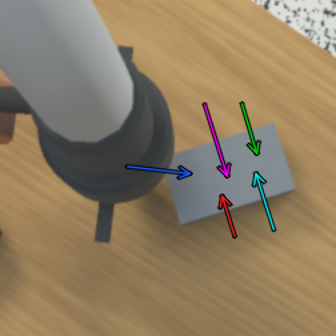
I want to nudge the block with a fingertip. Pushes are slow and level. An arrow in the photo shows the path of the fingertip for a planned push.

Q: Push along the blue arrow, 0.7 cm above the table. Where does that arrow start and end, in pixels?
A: From (126, 166) to (189, 173)

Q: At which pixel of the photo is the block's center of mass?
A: (226, 176)

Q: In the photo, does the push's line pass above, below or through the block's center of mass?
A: Through it

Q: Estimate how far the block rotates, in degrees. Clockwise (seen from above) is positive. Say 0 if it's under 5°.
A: 0
